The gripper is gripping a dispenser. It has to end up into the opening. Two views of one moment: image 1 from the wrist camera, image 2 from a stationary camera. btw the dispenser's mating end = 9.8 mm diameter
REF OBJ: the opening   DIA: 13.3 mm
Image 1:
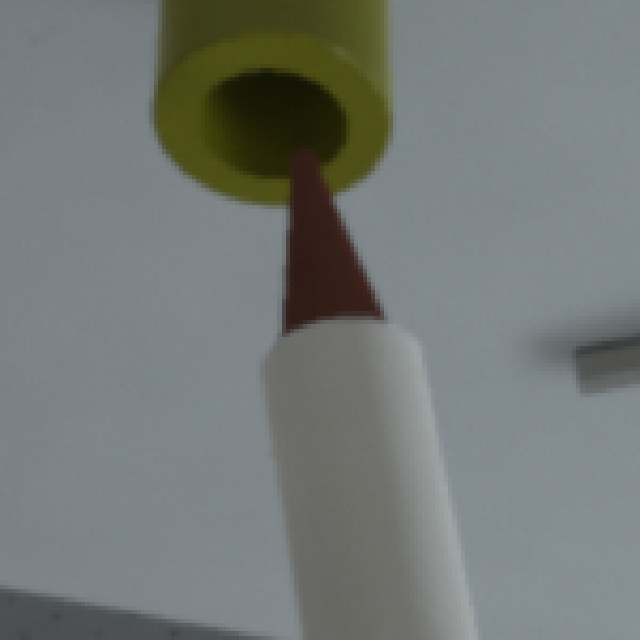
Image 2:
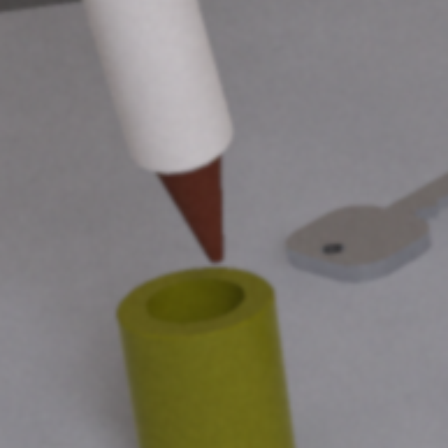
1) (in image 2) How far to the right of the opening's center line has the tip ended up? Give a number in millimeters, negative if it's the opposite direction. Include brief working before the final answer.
Tip at (216, 259), opening at (195, 300)
Gap along the axis ≈ 6.3 mm
Pushed straight in, it lands at (222, 301)
Its miss has a component of 27.0 px right
Scale that way ≈ 7.56 px/mm
Offset = 27.0 / 7.56 = 3.6 mm
Final answer: +3.6

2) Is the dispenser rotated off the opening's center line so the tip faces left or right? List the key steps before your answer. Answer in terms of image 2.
Tip at (216, 259)
30 mm back along its center line: (163, 78)
If it were straight, that would be at (186, 50)
The difference has a component of 26.8 px left
At about 7.97 px/mm, that's 26.8 / 7.97 = 3.4 mm
Its back end leans asin(3.4 / 30) = 7° that way, so its tip points right
Final answer: right

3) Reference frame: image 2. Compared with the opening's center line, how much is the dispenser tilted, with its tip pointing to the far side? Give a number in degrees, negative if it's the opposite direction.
+13

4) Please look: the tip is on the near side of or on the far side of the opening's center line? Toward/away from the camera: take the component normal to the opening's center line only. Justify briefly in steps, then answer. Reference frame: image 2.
Image 2: tip at (216, 259), opening at (195, 300)
Image 1: tip at (302, 156), opening at (273, 126)
Let g be the gap along the axis, d the offset away from image 2's camera, and s the offset to the right in image 2
s ≈ 3.6 mm
In image 2 it looks 5.1 mm out along the axis: 0.9 g + 0.43 d = 5.1
In image 1 it looks 2.6 mm across the axis (right is positive): -0.93 d + 0.37 s = 2.6
Solving: g = 6.3 mm, d = -1.4 mm
Final answer: near side
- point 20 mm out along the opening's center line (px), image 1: (268, 297)
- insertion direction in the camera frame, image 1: [-0.07, -0.85, 0.53]
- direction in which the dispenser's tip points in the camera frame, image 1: [-0.20, -0.92, 0.33]
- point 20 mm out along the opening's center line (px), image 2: (175, 165)
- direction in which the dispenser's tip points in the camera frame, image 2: [0.10, 0.76, 0.64]
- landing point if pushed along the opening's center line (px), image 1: (303, 104)
